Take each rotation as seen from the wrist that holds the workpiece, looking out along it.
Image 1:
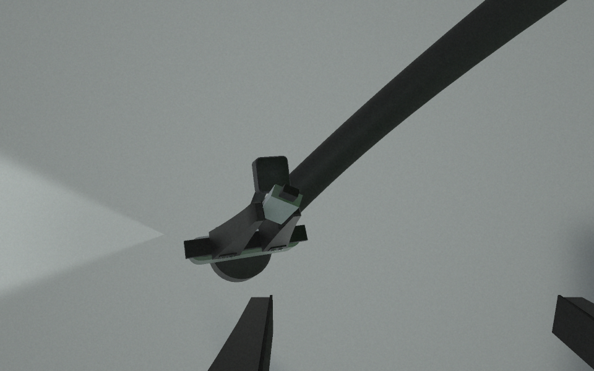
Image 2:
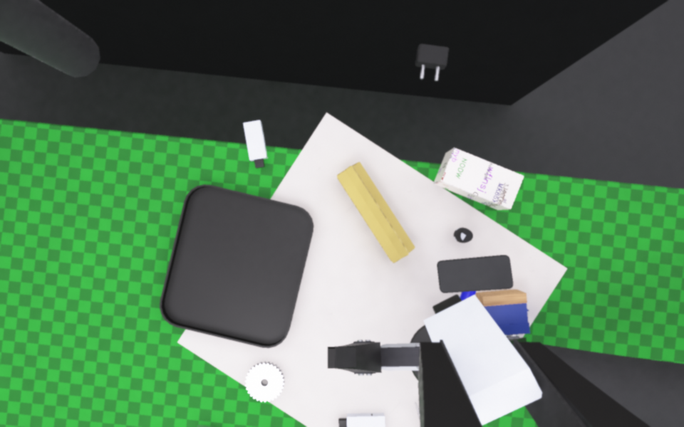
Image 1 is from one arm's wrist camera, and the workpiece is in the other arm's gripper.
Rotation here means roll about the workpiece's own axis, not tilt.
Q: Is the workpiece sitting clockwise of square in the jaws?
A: No
